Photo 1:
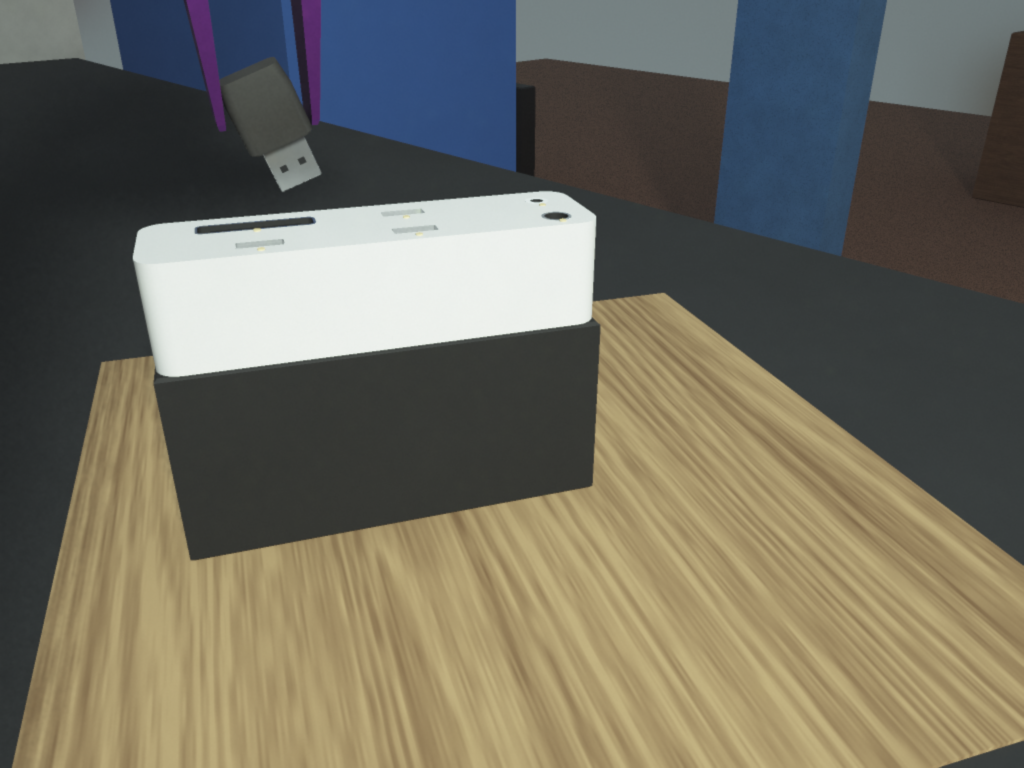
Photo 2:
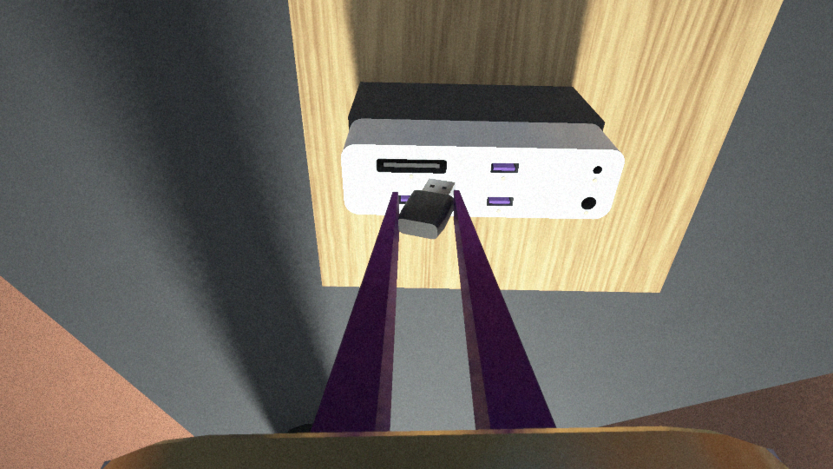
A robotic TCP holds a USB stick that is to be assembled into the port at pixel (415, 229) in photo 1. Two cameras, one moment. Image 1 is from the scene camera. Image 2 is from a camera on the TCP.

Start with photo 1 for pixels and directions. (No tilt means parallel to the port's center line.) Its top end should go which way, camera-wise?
Away from the camera.
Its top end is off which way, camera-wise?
Toward the camera.
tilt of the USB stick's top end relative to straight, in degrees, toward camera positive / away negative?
+10°
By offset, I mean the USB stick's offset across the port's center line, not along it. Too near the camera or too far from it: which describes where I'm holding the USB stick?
Too far from it.
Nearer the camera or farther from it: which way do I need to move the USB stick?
Nearer the camera.
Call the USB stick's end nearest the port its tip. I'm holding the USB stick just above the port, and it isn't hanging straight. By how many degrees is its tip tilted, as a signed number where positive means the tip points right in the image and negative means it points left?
19°
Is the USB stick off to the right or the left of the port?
It's off to the left.
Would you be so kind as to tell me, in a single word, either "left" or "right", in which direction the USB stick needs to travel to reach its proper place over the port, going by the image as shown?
right
